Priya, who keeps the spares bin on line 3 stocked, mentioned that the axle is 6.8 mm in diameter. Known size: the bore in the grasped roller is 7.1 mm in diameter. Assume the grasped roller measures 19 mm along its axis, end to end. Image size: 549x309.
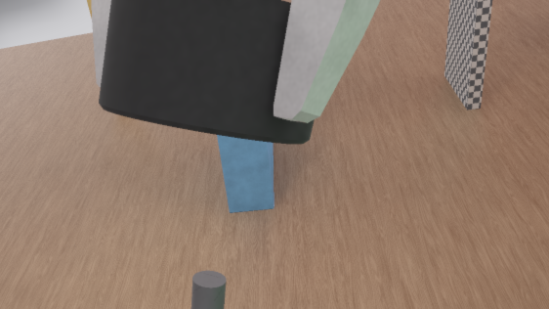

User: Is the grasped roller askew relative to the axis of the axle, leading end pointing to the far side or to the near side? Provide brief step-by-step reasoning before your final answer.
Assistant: Leading end at (203, 124)
10 mm back along its center line: (213, 64)
If it were straight, that would be at (206, 64)
The difference has a component of 2.5 px to the far side
At about 1.17 px/mm, that's 2.5 / 1.17 = 2.1 mm
Its back end leans asin(2.1 / 10) = 12° that way, so its leading end points to the near side
=> near side

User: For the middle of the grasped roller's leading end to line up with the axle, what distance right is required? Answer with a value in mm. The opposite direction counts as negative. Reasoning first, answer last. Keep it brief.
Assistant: Leading end at (203, 124), axle at (209, 278)
Gap along the axis ≈ 31.8 mm
Pushed straight on, it lands at (195, 282)
Its miss has a component of 14.0 px left
Scale that way ≈ 5.01 px/mm
Offset = 14.0 / 5.01 = 2.8 mm
=> 2.8

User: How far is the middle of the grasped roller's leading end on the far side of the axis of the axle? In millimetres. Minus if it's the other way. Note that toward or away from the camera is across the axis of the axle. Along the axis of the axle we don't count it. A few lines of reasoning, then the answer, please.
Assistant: Leading end at (203, 124), axle at (209, 278)
Gap along the axis ≈ 31.8 mm
Pushed straight on, it lands at (195, 282)
Its miss has a component of 4.5 px to the near side
Scale that way ≈ 2.56 px/mm
Offset = 4.5 / 2.56 = 1.8 mm
=> -1.8
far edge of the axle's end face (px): (209, 270)
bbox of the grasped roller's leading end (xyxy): [98, 106, 308, 145]
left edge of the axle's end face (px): (192, 277)
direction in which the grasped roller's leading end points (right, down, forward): [-0.16, 0.94, 0.29]
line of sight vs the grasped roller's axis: 86 degrees
